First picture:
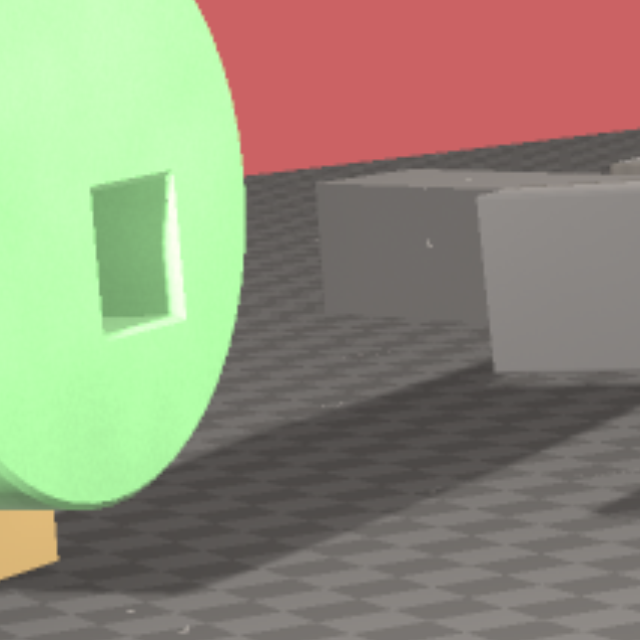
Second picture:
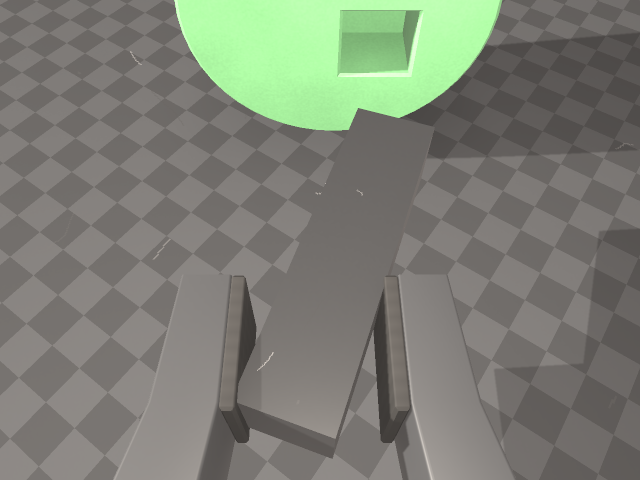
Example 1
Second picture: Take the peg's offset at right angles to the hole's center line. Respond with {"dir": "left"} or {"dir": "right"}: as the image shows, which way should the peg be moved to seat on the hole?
{"dir": "left"}
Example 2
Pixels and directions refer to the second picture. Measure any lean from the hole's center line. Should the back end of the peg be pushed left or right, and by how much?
Right, 19°
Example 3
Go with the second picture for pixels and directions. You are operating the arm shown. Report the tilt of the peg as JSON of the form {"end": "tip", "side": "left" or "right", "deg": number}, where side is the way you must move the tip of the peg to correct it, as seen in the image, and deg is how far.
{"end": "tip", "side": "left", "deg": 19}
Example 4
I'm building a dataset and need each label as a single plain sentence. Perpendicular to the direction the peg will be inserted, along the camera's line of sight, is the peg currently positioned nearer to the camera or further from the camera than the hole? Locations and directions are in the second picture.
It is positioned nearer to the camera.
